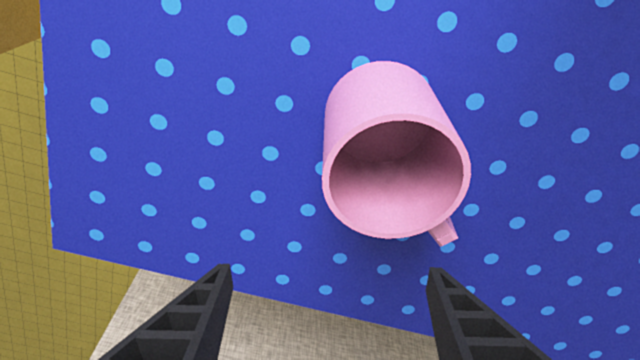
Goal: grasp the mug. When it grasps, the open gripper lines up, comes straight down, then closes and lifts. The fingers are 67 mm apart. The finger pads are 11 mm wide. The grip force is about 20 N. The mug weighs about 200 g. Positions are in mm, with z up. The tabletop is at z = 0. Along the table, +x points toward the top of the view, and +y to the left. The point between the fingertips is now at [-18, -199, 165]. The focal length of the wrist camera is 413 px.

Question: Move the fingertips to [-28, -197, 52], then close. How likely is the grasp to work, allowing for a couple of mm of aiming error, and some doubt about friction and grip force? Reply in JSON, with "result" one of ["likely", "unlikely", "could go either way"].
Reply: {"result": "likely"}
